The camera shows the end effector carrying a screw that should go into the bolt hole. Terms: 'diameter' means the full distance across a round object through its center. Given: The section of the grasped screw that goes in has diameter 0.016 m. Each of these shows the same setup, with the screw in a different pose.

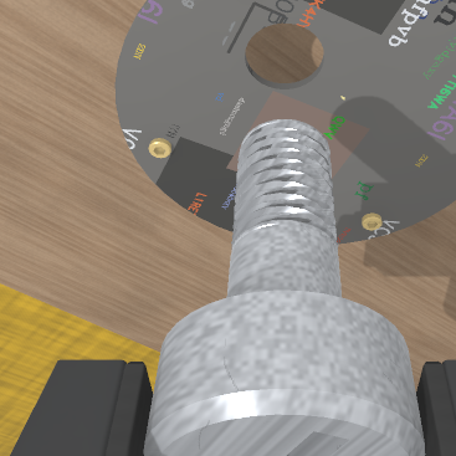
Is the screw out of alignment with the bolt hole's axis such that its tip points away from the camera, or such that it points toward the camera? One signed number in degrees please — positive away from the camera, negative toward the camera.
0

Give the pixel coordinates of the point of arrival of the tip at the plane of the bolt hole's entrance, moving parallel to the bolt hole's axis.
[284, 57]

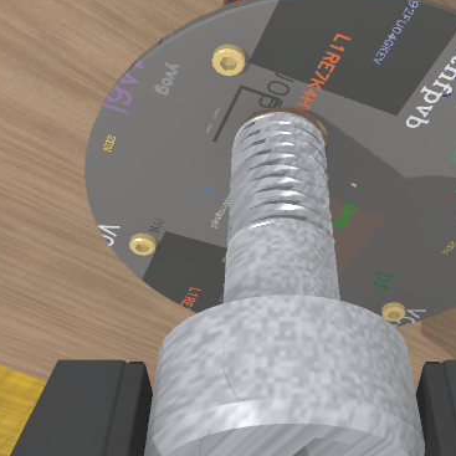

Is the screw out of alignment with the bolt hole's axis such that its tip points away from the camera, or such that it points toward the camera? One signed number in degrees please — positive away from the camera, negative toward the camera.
-3

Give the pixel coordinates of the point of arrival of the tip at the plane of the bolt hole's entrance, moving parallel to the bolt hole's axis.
[278, 132]

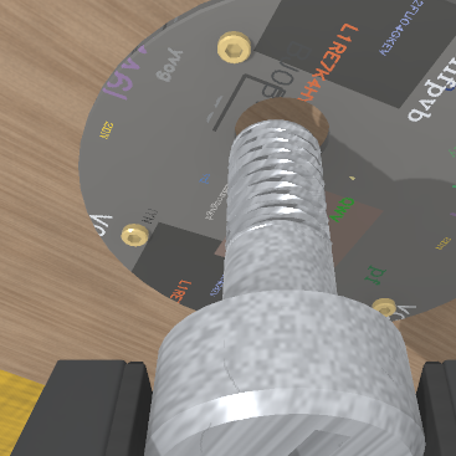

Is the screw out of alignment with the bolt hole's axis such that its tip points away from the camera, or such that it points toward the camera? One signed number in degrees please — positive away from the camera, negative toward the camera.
0

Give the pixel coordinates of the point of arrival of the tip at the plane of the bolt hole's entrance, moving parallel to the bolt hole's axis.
[274, 140]

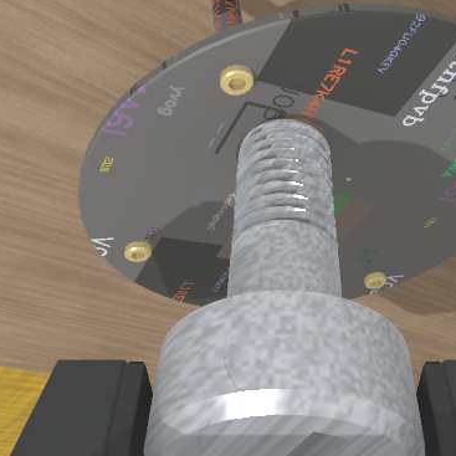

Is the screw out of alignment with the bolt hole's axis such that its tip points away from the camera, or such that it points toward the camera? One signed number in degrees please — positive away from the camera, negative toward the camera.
8

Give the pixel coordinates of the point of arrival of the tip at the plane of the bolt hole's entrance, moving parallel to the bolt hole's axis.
[282, 140]

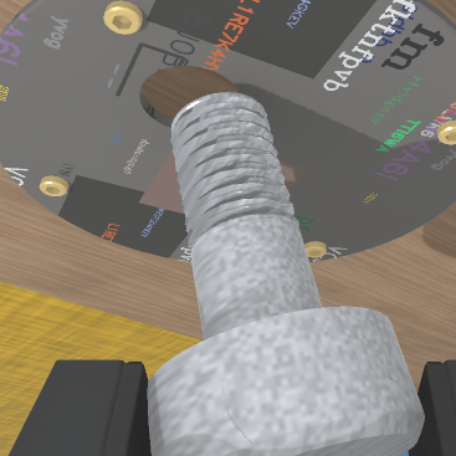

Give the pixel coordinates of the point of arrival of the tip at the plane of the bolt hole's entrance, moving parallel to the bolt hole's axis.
[220, 103]

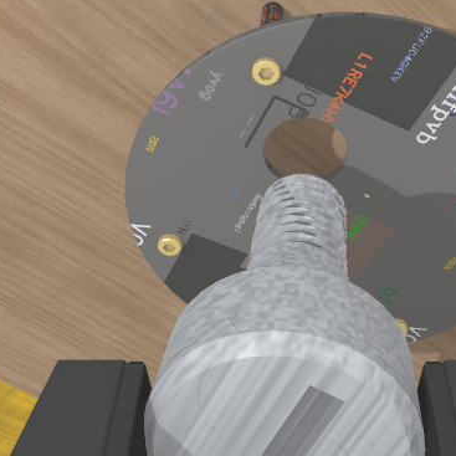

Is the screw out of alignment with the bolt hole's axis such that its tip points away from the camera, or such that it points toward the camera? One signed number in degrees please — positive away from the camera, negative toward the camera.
11

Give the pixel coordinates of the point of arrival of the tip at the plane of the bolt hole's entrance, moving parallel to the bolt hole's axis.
[302, 165]

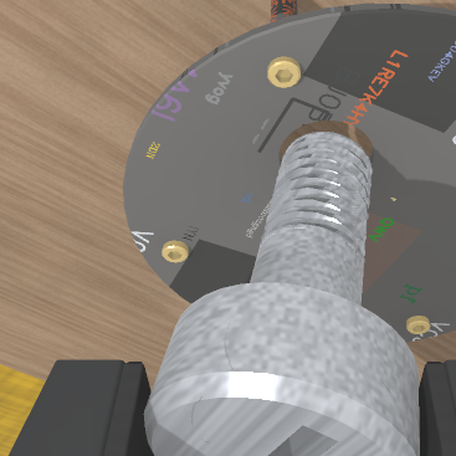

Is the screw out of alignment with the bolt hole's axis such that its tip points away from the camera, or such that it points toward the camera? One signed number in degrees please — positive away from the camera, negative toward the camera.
5

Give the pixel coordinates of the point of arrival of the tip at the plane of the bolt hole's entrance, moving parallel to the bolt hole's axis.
[326, 157]

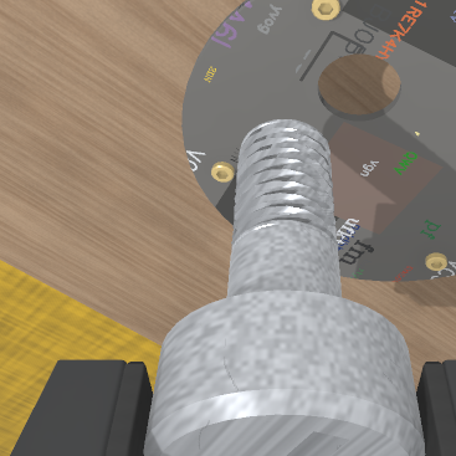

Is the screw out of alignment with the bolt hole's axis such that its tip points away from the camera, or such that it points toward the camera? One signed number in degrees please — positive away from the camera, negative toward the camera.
-1

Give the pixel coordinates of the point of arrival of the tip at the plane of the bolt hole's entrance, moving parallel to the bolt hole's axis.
[294, 78]
